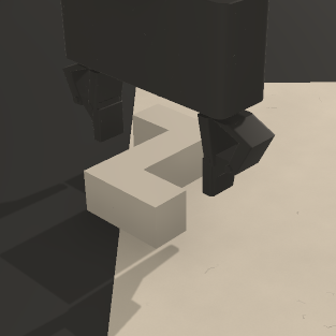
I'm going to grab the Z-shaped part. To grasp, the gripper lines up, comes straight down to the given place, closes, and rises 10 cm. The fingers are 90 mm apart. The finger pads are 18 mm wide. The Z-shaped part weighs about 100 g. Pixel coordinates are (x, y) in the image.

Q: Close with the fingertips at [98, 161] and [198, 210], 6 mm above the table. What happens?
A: It's held firmly, and lifts cleanly.
